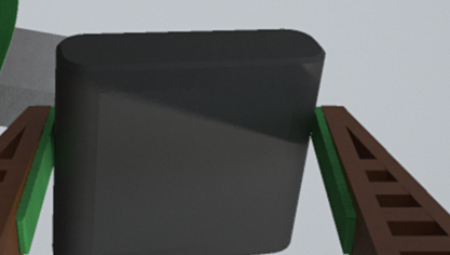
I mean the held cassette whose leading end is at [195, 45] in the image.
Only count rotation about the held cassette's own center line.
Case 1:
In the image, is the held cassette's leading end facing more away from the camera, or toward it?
toward
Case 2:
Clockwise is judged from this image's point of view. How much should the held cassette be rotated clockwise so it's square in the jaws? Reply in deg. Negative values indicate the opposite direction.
14
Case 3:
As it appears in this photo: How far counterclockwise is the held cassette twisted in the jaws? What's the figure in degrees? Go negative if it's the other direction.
14
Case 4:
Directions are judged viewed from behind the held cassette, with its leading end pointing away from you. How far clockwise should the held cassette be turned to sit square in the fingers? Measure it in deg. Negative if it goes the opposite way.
-14
